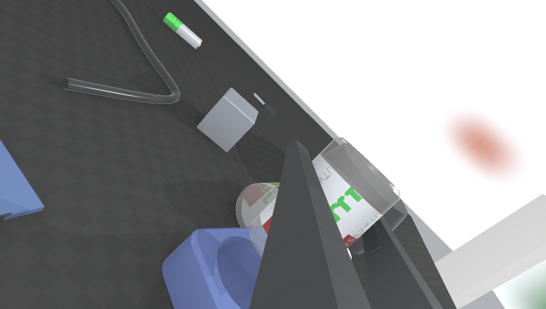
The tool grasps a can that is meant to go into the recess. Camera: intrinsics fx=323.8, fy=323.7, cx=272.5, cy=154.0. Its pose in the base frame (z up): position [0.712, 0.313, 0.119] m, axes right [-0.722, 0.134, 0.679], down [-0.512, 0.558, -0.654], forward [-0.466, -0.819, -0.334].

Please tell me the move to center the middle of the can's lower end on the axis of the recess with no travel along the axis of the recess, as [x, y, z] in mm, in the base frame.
[-1.3, -1.0, 0.0]

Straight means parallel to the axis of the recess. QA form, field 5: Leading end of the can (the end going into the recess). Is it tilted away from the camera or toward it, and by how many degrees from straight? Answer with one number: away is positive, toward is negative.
-10°

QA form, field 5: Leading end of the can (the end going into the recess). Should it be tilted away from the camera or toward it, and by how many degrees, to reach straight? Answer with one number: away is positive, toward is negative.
10°

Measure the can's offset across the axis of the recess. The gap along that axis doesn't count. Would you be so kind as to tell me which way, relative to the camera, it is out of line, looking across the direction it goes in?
Toward the camera

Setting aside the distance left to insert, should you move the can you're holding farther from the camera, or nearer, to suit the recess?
Farther

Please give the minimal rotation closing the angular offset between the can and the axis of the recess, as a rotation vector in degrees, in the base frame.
[-10, 3, 0]

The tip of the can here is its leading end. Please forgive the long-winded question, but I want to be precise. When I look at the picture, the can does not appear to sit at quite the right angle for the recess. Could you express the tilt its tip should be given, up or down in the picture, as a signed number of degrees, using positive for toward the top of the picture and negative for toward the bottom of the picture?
+5°

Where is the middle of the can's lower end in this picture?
[276, 254]

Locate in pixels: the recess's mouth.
[252, 274]

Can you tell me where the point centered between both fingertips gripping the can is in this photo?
[333, 177]

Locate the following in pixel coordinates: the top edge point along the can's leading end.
[253, 227]

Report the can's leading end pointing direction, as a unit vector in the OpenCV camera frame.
[-0.68, 0.71, 0.15]

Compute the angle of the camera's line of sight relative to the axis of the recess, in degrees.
55°

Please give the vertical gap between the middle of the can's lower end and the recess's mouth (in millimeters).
17.8 mm

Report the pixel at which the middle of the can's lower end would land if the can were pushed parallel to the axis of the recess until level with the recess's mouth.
[250, 275]
